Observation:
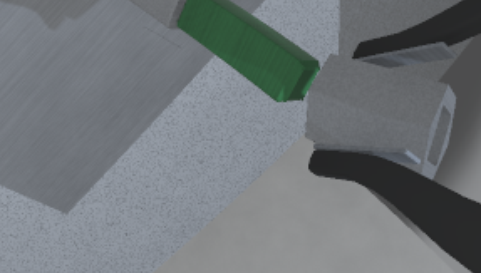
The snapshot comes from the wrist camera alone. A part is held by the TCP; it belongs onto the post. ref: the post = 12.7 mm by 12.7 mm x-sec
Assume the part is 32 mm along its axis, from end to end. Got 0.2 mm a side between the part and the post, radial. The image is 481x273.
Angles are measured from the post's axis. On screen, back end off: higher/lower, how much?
Higher, 19°
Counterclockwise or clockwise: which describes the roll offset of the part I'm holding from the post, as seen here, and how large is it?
Clockwise, 15°.
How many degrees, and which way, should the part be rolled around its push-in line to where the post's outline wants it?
15° counterclockwise.
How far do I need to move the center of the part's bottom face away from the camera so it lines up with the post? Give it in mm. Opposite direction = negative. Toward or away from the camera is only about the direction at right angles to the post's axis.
-4.4
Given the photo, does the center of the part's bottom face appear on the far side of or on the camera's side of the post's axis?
far side
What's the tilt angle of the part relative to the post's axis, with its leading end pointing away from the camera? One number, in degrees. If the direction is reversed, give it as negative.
+7
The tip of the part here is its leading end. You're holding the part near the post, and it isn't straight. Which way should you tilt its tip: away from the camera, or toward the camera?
toward
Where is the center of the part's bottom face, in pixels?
(327, 100)
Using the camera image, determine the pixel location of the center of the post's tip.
(303, 85)
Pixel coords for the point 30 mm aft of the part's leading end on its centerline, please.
(432, 134)
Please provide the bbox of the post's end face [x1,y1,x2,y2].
[284, 67, 321, 102]
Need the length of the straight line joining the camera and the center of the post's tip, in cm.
14.3 cm
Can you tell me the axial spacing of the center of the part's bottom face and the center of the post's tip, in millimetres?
6.2 mm
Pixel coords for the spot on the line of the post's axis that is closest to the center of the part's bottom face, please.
(321, 98)
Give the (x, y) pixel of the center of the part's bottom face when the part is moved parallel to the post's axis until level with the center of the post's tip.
(309, 87)
